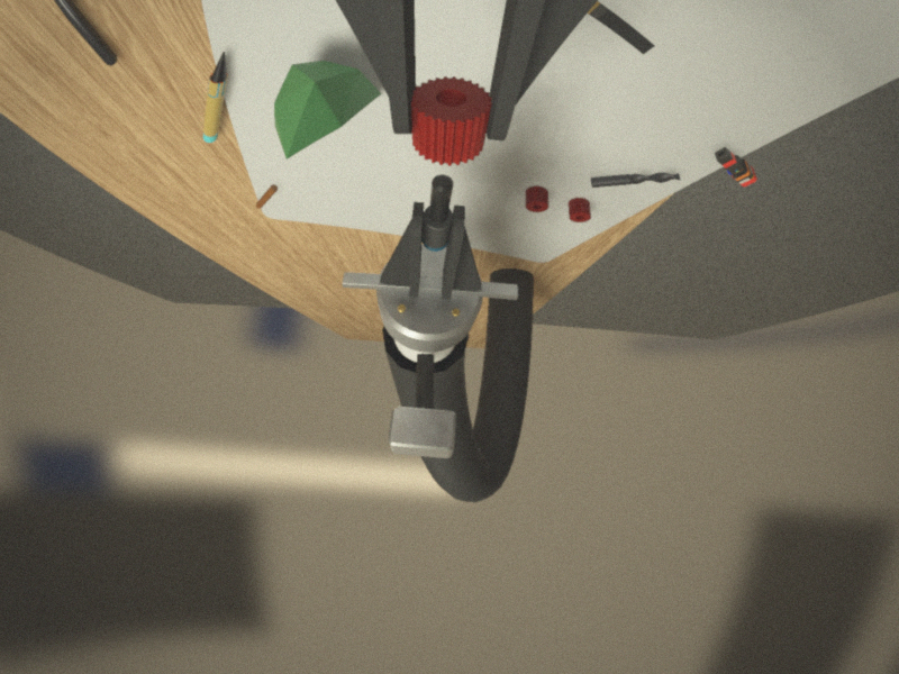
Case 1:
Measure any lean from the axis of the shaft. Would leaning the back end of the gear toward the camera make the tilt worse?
No
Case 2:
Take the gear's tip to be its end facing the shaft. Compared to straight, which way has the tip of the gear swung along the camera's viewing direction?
Toward the camera
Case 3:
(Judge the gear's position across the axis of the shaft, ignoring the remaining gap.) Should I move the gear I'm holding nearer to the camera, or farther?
I should move it nearer.
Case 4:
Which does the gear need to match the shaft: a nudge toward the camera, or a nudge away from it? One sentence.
It needs a nudge toward the camera.
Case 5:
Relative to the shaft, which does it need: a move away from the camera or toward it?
toward
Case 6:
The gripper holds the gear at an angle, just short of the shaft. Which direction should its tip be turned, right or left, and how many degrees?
Left, 3 degrees
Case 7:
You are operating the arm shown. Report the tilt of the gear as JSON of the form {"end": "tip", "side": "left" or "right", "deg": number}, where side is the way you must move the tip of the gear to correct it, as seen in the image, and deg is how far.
{"end": "tip", "side": "left", "deg": 3}
